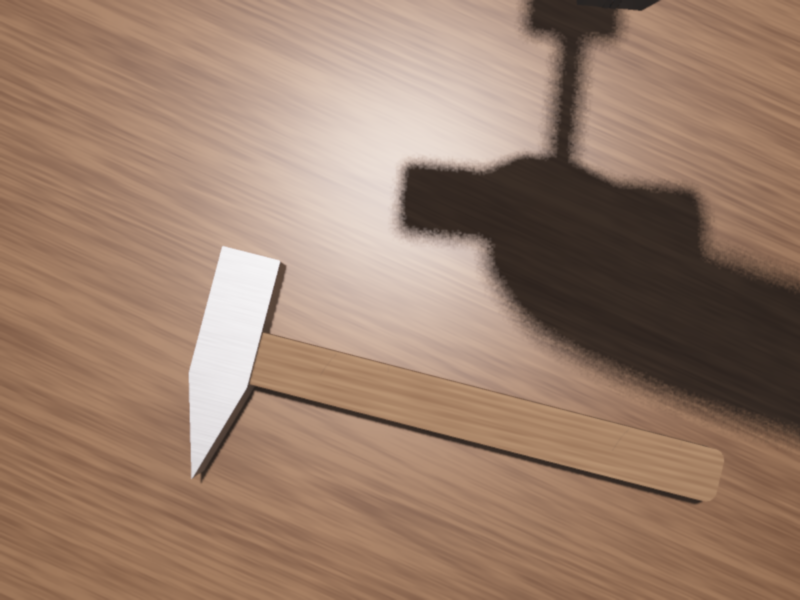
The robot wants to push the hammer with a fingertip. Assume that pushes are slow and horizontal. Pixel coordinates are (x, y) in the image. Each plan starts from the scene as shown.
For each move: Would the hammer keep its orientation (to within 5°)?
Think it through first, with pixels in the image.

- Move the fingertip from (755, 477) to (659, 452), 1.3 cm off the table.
Center of mass: (263, 352)
Looking along the push, its line passes 0.1 cm right of the center of mass.
That leaves almost no lever to turn it.
Answer: Yes.

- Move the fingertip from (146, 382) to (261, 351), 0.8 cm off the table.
Center of mass: (263, 352)
Looking along the push, its line passes 0.1 cm left of the center of mass.
That leaves almost no lever to turn it.
Answer: Yes.
